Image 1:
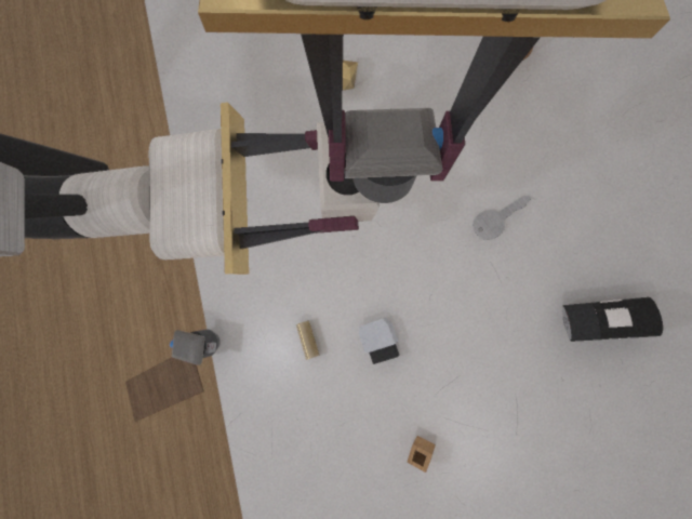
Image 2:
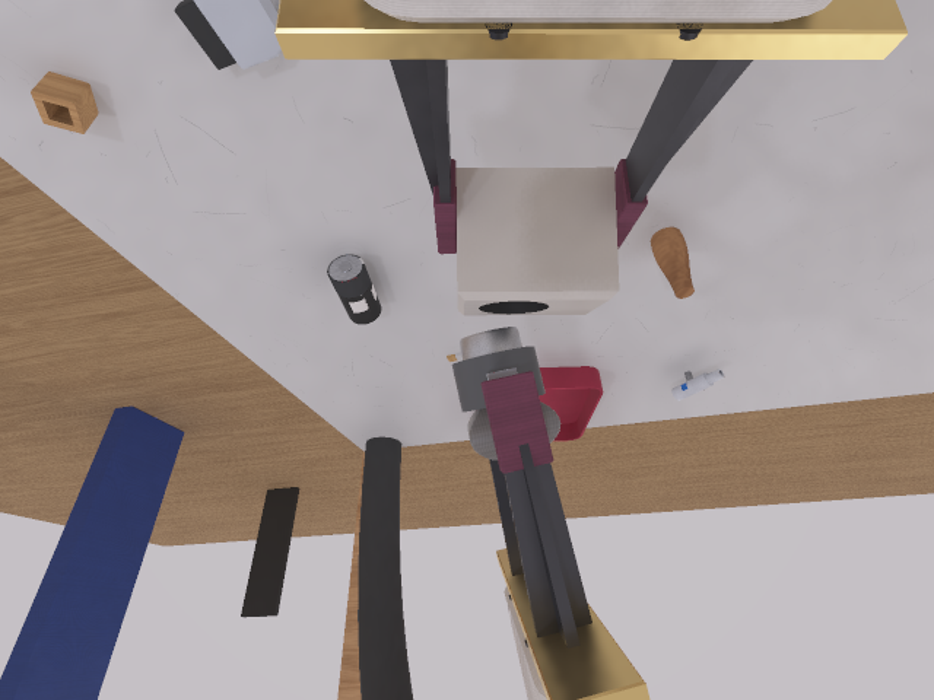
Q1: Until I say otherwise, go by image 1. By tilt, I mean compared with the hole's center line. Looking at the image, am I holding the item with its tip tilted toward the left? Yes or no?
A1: No
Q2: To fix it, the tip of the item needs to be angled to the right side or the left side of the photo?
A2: It needs to be angled to the left side.
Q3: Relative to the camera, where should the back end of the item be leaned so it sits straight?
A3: Toward the camera
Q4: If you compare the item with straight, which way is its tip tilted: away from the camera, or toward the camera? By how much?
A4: Toward the camera, 11 degrees
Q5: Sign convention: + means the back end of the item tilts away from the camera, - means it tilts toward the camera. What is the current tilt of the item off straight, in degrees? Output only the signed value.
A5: +11
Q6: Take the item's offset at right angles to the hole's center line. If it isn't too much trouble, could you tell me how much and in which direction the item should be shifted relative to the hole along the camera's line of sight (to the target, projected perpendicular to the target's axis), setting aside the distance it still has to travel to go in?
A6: 2 mm away from the camera
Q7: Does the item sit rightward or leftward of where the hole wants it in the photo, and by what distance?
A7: Rightward, 19 mm
